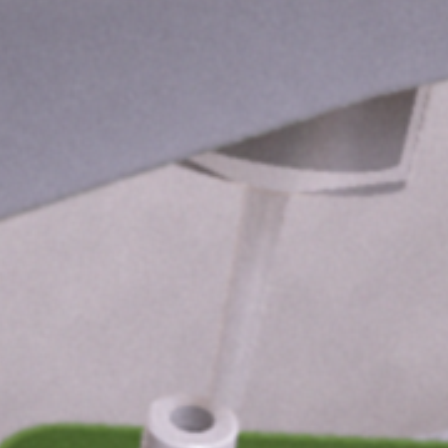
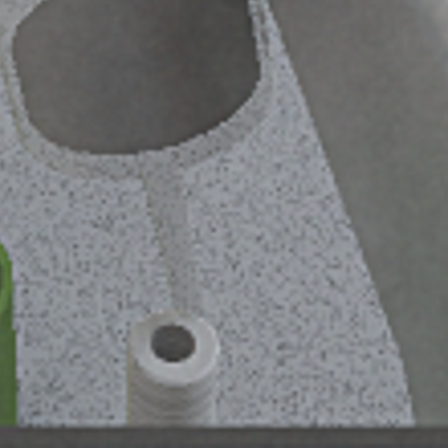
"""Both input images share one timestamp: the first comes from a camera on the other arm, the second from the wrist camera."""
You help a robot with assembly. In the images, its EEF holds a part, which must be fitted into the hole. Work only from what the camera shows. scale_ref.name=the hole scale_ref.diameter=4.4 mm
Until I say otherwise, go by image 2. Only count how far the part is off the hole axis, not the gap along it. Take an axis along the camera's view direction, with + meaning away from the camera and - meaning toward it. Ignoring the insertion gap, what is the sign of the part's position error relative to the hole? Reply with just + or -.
+
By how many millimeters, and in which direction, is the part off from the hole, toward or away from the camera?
2.1 mm away from the camera
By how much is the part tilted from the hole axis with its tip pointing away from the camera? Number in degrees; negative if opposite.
-8
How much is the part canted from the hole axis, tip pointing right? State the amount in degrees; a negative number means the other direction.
12
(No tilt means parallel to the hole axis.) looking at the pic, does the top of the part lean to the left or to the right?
left
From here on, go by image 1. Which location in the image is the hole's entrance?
(192, 419)
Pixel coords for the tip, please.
(223, 404)
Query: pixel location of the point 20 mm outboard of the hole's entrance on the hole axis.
(222, 237)
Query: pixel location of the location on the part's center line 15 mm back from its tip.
(254, 251)
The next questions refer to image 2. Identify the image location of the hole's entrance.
(173, 343)
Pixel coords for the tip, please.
(191, 307)
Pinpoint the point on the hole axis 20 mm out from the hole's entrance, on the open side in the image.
(178, 189)
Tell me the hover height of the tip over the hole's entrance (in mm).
2.6
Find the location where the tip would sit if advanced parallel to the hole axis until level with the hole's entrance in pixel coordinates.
(190, 326)
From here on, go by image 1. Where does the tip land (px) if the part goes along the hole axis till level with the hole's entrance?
(219, 426)
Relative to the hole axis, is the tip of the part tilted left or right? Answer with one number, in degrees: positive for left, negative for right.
1
